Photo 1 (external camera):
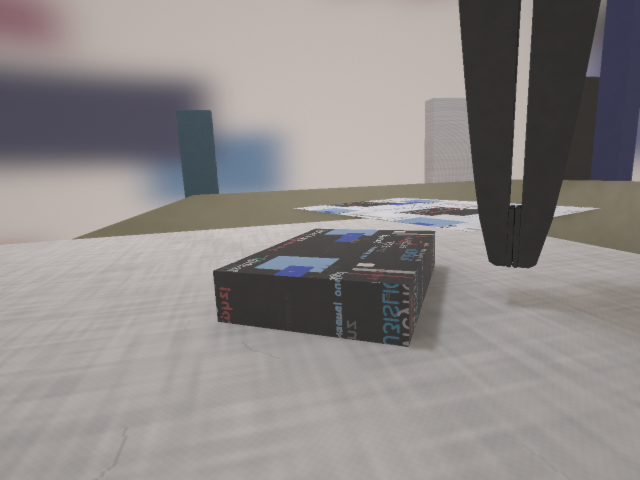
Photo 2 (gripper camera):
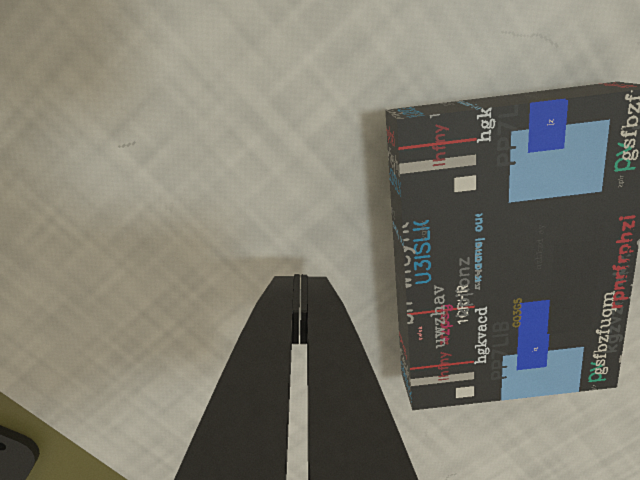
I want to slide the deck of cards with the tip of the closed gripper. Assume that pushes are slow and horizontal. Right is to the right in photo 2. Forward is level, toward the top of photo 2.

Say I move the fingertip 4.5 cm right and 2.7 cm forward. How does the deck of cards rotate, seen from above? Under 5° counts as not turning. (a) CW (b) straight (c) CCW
a
